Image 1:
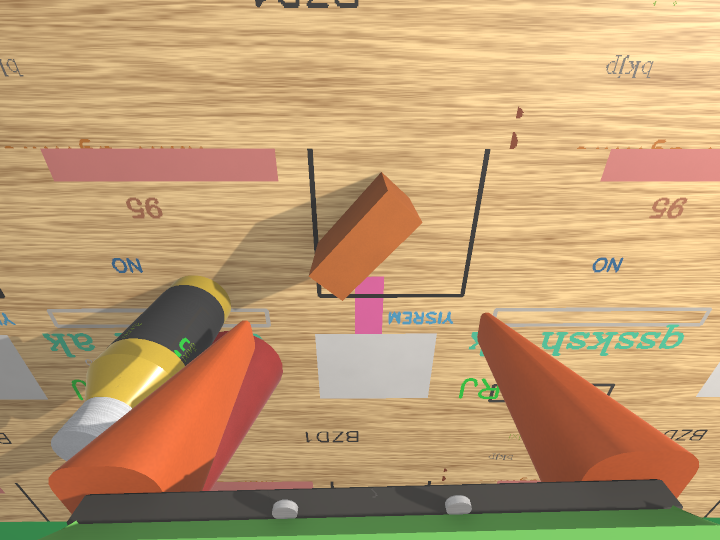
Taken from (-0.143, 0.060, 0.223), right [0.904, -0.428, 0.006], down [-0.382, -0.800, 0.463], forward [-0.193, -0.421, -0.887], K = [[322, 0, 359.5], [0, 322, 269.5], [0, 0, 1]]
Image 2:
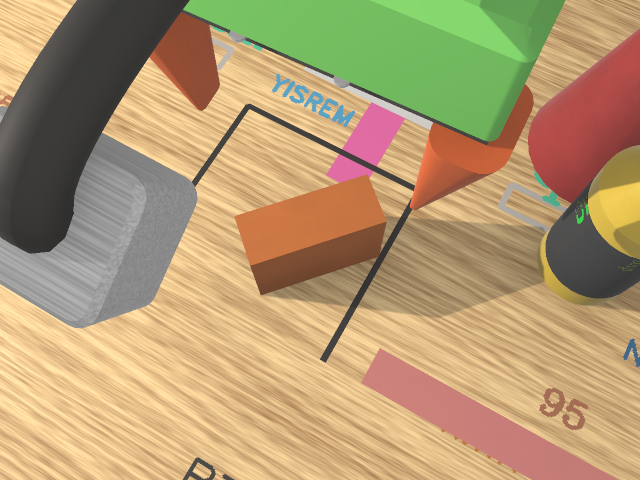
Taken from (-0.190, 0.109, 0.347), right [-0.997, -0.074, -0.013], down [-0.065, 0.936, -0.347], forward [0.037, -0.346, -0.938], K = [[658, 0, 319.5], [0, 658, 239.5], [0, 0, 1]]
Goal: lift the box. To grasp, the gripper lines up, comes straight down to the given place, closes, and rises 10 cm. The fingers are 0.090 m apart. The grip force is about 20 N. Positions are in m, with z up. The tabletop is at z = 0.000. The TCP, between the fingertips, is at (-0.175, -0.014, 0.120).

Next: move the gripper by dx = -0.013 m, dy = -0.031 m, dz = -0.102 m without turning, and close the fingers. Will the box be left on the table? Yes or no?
Yes

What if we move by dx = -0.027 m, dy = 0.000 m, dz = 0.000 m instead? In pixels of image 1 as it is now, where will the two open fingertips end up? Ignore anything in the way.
(197, 356) and (414, 349)

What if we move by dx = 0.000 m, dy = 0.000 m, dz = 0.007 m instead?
(247, 345) and (485, 338)

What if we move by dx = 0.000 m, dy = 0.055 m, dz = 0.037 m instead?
(68, 265) and (469, 251)

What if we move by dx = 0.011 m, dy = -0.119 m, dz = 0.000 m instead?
(392, 482) and (557, 478)
